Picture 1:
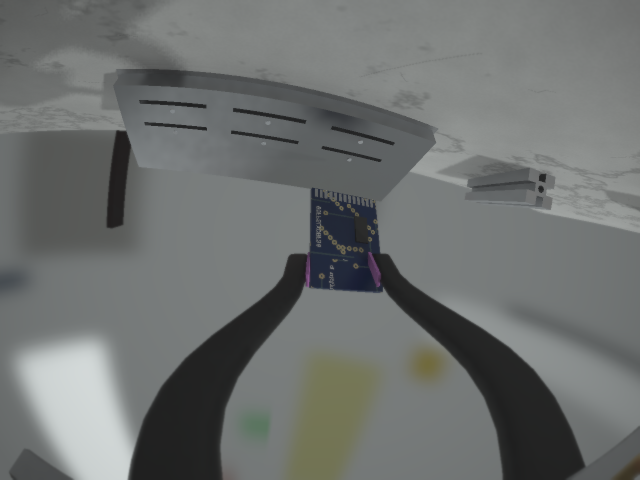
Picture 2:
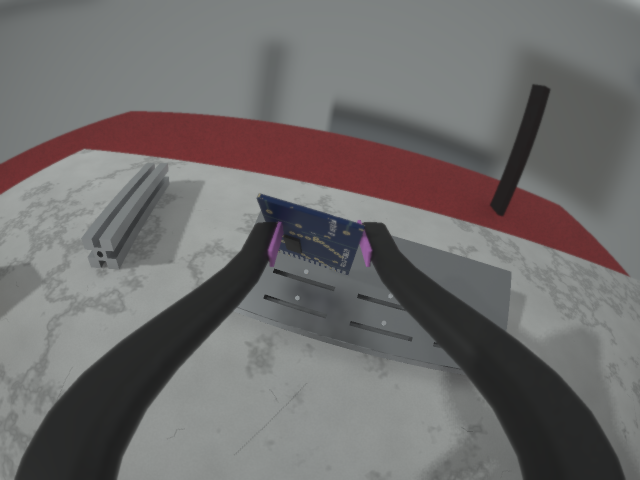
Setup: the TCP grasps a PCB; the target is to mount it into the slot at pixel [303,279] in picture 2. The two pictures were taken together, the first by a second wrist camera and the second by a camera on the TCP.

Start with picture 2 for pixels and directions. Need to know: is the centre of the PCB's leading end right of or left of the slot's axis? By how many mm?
Right, 4.7 mm

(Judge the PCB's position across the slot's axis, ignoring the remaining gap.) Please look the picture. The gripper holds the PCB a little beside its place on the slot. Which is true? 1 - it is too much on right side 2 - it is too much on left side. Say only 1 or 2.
1

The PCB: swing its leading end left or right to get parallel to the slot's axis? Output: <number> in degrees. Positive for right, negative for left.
0

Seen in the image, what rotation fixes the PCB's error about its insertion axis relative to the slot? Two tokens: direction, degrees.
anticlockwise 2

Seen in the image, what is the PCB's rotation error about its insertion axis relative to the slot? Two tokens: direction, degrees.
clockwise 2

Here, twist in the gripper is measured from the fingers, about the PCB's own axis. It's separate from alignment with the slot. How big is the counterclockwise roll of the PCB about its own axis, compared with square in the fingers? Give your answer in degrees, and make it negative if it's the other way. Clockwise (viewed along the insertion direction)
-19
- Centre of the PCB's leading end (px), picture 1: (344, 194)
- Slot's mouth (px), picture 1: (352, 154)
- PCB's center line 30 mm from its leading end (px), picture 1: (347, 265)
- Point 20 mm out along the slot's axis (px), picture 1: (355, 191)
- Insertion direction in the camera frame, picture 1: [0.00, -0.92, 0.40]
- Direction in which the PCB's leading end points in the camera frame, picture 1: [0.00, -0.92, 0.40]
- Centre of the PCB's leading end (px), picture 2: (312, 261)
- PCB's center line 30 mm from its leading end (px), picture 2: (310, 226)
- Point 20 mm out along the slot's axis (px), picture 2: (300, 266)
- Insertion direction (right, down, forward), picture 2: [0.00, 0.39, 0.92]
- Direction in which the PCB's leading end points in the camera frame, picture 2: [0.00, 0.39, 0.92]
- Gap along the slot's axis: 20.4 mm
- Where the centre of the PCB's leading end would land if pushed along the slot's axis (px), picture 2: (314, 276)
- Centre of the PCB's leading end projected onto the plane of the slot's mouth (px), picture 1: (342, 156)

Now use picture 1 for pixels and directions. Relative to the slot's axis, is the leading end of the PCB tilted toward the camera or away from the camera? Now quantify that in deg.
0 degrees
